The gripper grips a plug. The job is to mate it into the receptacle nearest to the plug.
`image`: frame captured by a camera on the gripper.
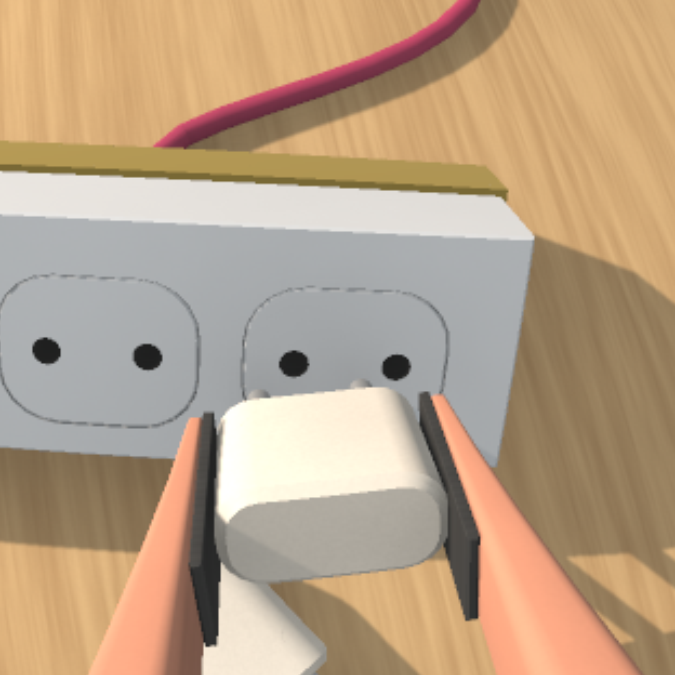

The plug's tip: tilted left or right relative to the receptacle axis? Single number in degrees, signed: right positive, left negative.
-1
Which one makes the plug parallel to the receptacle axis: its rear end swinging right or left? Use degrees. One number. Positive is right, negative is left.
-1
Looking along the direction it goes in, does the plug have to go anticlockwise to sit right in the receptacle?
No
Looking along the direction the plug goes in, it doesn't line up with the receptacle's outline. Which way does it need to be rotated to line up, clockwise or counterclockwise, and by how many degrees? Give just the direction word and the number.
clockwise 8
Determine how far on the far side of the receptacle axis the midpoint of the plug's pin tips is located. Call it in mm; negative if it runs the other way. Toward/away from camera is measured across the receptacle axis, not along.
4
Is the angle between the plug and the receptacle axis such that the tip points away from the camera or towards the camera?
away
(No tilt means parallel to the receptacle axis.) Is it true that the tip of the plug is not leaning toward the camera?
Yes
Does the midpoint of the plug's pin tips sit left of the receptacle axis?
yes
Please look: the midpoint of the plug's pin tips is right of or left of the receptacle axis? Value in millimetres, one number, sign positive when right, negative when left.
-7
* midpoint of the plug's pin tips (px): (309, 393)
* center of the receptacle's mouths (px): (345, 365)
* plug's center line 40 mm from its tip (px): (328, 506)
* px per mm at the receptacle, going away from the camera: 4.8
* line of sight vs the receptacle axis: 27 deg
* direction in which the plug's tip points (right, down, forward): [-0.08, -0.25, 0.96]
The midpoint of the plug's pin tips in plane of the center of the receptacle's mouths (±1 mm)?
yes
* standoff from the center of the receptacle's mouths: 0 mm
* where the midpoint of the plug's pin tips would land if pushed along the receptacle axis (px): (309, 392)
